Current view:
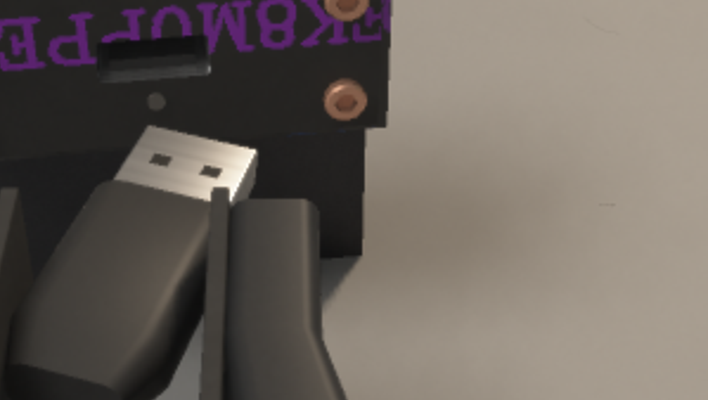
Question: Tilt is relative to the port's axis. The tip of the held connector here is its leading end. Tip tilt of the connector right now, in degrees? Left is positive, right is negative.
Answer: -22°

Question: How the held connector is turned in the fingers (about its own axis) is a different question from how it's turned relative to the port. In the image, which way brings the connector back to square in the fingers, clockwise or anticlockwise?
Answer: anticlockwise

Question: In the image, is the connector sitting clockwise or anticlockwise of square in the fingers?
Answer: clockwise

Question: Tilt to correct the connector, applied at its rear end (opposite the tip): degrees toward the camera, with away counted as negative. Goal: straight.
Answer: -2°

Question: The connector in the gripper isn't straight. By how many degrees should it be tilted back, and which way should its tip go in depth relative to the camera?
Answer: 2°, tip toward the camera

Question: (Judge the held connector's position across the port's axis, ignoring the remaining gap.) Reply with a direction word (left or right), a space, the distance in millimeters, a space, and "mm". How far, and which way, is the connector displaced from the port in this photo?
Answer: right 3.8 mm

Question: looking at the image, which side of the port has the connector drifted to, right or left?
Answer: right

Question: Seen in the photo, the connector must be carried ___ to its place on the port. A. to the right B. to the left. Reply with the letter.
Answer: B

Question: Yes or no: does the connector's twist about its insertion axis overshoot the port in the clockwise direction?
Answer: Yes

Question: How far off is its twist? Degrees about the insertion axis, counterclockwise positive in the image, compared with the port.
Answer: -7

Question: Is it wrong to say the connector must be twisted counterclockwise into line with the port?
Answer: No

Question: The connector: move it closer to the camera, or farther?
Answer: Closer
